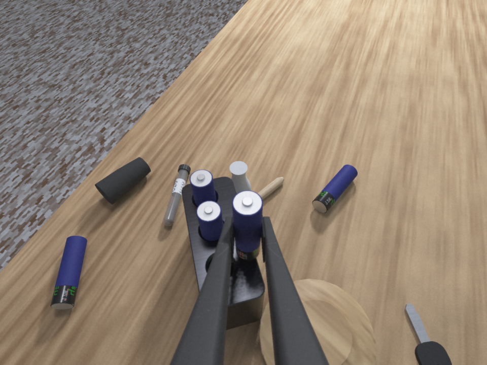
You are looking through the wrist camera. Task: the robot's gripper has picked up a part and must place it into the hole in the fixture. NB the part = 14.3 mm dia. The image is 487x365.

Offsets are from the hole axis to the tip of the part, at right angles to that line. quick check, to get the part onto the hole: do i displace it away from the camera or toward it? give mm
toward the camera, 8.1 mm

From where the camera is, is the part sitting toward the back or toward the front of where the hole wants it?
back

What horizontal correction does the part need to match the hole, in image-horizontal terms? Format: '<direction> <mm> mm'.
left 16.6 mm

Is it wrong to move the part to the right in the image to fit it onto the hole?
Yes

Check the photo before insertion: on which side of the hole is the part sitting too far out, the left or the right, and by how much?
The right, 16.6 mm
